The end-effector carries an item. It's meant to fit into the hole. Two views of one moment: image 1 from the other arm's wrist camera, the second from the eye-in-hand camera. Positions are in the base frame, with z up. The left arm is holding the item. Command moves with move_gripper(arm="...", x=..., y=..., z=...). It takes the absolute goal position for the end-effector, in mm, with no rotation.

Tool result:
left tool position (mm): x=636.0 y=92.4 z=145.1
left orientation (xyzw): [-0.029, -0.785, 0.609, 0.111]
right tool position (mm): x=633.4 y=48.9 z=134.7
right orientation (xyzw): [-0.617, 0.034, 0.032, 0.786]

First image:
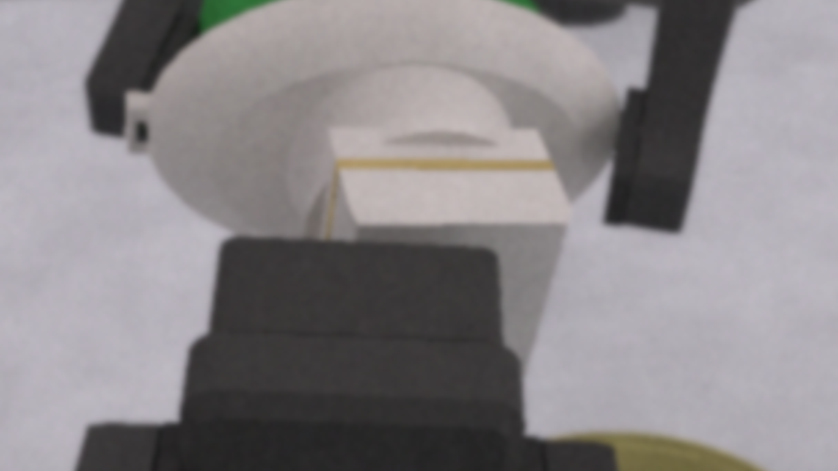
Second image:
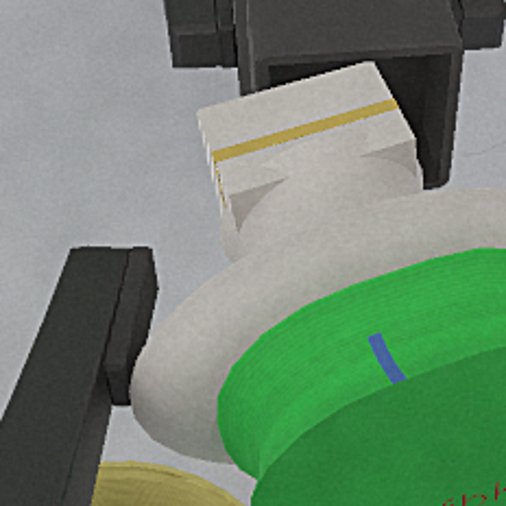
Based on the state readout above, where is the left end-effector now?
x=636.0 y=92.4 z=145.1
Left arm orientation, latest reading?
[-0.029, -0.785, 0.609, 0.111]
